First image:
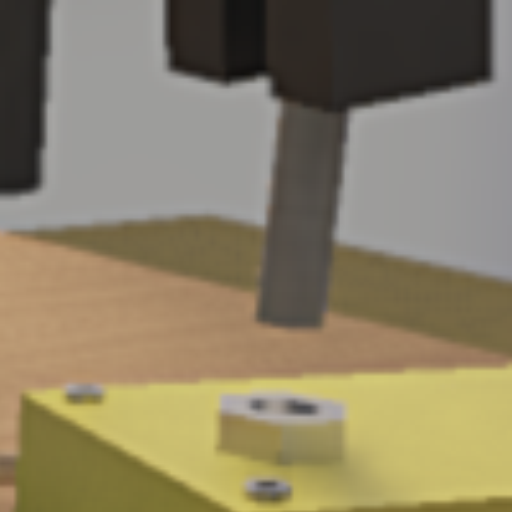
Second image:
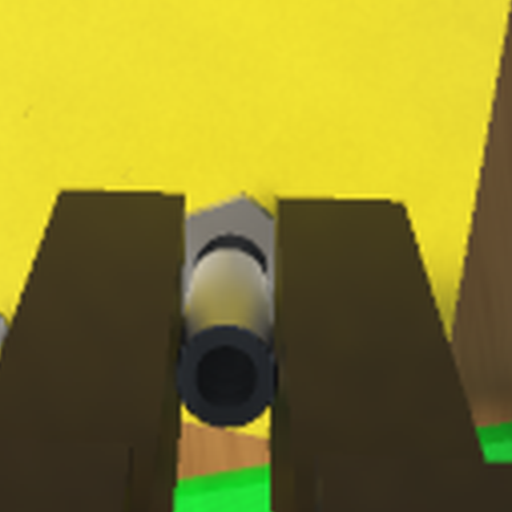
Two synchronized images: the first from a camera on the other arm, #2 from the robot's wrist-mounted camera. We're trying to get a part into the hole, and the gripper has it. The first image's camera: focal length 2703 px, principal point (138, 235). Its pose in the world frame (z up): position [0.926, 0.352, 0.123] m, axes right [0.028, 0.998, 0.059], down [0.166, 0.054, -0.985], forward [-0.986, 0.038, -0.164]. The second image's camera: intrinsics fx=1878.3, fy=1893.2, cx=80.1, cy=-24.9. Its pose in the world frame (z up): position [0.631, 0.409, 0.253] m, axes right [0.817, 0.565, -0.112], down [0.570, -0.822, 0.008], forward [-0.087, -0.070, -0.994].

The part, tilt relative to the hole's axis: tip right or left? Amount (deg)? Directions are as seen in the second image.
1.7° left
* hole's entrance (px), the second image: (231, 272)
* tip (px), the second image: (228, 287)
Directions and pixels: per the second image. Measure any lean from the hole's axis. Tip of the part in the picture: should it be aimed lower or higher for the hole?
higher
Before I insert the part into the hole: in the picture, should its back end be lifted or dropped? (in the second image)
Dropped
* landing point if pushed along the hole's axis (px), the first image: (283, 407)
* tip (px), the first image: (289, 322)
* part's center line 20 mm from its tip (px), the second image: (227, 318)
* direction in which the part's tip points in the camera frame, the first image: [-0.11, 0.98, 0.16]
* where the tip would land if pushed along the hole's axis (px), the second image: (231, 272)
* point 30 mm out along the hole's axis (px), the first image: (302, 129)
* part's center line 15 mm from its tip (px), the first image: (305, 184)
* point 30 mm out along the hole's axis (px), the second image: (220, 328)
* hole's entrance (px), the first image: (283, 407)
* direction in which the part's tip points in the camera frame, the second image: [0.08, 0.03, 1.00]
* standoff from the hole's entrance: 9.2 mm
